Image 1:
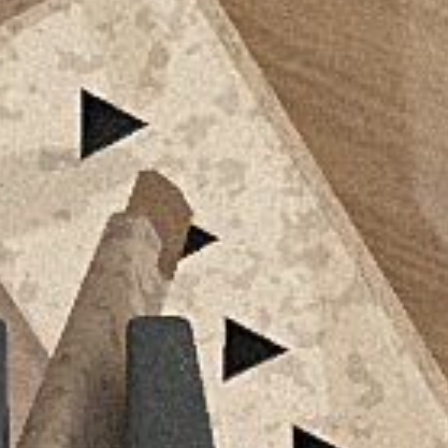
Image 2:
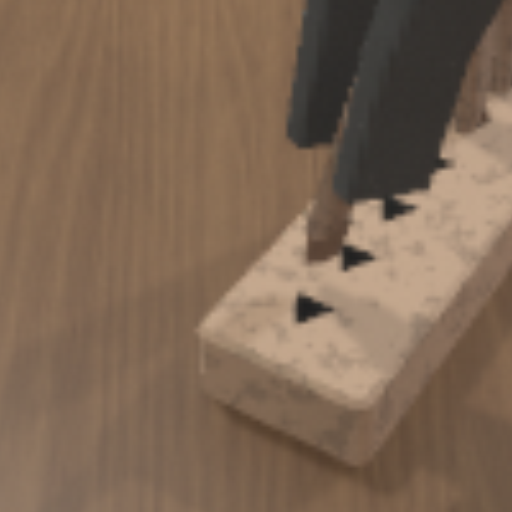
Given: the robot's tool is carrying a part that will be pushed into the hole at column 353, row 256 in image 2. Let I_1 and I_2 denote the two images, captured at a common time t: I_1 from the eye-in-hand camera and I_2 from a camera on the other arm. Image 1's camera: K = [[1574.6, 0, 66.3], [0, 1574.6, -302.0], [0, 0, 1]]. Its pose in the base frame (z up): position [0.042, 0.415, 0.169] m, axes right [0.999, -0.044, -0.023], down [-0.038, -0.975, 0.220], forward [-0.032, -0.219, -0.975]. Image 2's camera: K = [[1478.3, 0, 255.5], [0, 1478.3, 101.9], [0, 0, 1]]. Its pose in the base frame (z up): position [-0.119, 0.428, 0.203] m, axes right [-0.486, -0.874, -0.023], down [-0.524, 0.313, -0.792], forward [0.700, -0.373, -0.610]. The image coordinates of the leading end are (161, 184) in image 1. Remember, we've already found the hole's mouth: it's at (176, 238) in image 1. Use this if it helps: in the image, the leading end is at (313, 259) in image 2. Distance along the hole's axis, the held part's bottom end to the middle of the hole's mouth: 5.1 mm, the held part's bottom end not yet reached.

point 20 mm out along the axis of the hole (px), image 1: (185, 354)
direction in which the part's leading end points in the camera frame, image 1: [0.26, -0.33, 0.91]
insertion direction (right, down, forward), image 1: [0.02, -0.22, 0.98]
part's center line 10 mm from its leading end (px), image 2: (326, 225)
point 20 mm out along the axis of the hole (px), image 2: (355, 173)
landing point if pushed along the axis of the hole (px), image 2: (313, 280)
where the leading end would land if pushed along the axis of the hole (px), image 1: (159, 159)
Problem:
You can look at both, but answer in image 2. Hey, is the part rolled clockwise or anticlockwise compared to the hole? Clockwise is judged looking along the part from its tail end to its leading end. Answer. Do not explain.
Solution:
clockwise
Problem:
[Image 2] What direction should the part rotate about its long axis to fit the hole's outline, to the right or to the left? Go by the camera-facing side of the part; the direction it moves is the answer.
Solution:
right
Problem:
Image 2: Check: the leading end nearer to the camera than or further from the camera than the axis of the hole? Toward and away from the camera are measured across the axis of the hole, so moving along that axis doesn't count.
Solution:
nearer
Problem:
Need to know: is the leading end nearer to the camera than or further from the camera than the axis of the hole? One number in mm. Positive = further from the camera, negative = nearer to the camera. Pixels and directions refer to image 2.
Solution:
-6
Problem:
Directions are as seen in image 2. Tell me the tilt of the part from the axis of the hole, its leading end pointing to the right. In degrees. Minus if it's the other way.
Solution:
-13
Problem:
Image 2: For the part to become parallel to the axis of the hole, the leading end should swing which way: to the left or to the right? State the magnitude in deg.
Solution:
right, 13°
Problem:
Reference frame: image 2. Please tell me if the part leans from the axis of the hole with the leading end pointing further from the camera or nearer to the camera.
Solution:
further
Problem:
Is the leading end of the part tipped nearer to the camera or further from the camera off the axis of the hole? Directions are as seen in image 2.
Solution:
further
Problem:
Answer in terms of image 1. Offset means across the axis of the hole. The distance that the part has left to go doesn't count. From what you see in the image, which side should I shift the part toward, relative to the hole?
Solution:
The right
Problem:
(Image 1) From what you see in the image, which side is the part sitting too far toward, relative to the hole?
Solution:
The left
